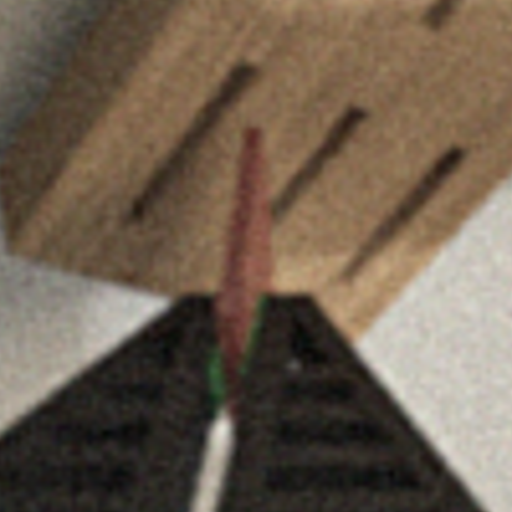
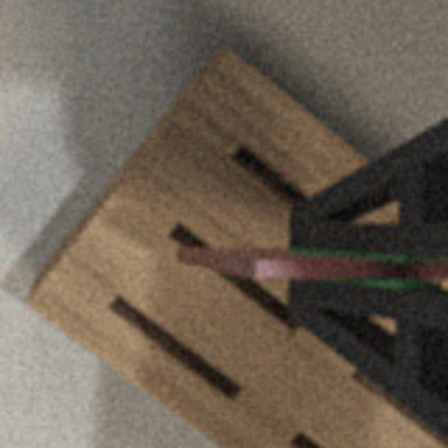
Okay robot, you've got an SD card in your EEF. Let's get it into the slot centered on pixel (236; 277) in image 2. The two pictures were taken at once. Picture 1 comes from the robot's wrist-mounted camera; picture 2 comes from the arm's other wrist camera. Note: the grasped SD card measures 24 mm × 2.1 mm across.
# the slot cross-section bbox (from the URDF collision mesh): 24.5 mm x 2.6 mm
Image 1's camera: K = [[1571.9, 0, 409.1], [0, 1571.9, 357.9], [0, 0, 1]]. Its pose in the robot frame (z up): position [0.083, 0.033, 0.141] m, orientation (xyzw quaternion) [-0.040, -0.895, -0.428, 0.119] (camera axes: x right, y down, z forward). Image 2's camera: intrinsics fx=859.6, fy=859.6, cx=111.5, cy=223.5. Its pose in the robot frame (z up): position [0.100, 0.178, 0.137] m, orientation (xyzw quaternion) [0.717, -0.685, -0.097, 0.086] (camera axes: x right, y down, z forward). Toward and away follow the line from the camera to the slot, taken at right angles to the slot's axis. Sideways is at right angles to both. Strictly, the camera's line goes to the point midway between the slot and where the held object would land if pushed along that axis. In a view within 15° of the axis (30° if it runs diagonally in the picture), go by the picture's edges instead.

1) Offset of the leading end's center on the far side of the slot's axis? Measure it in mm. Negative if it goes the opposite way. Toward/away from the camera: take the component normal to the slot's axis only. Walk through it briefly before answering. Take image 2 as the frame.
Image 2: leading end at [258, 255], slot at [236, 277]
Image 1: leading end at [261, 218], slot at [299, 185]
Let g be the gap along the axis, d the offset away from image 2's camera, and s the offset to the right in image 2
s ≈ 4.3 mm
In image 2 it looks -1.9 mm out along the axis: 0.34 g + 0.94 d - 0.05 s = -1.9
In image 1 it looks 2.3 mm out along the axis: 0.71 g - 0.2 d - 0.67 s = 2.3
Solving: g = 6.2 mm, d = -4.0 mm
Answer: -4.0
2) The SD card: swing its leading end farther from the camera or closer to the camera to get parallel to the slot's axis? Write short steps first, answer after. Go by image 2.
Leading end at [258, 255]
30 mm back along its center line: [355, 268]
If it were straight, that would be at [298, 335]
The difference has a component of 35.9 px closer to the camera
At about 8.67 px/mm, that's 35.9 / 8.67 = 4.1 mm
Its tail end leans asin(4.1 / 30) = 8° that way, so its leading end points farther from the camera
Answer: Closer
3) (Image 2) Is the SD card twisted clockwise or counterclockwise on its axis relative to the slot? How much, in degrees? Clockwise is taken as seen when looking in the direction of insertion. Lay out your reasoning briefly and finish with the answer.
Across its leading end, its midline runs from [258, 262] to [259, 247]
Matched to the slot, that would run from [254, 261] to [263, 249]
So it's rolled about 36° counterclockwise
Answer: 36° counterclockwise
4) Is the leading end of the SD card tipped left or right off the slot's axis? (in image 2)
Left
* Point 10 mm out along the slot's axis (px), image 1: [317, 247]
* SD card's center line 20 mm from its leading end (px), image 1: [246, 332]
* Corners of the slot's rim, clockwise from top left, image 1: [351, 106], [370, 114], [251, 258], [232, 252]
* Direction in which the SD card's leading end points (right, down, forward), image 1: [0.00, -0.65, 0.76]
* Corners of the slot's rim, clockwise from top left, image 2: [178, 222], [304, 319], [292, 331], [167, 235]
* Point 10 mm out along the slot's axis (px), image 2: [245, 300]
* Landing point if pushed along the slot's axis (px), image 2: [253, 243]
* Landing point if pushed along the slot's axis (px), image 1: [250, 180]
